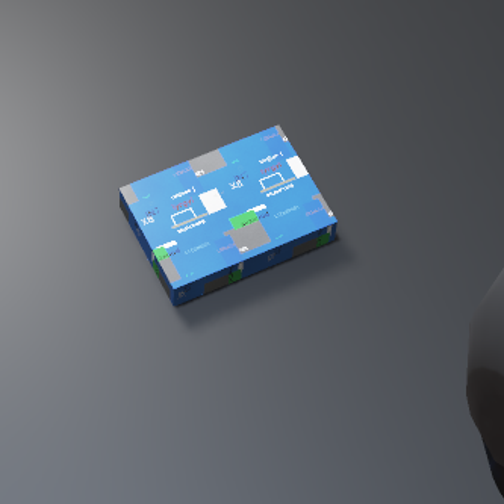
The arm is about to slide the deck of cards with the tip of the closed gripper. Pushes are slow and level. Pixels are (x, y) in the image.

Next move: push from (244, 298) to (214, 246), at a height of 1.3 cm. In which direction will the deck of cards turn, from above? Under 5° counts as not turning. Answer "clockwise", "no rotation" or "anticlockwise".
clockwise
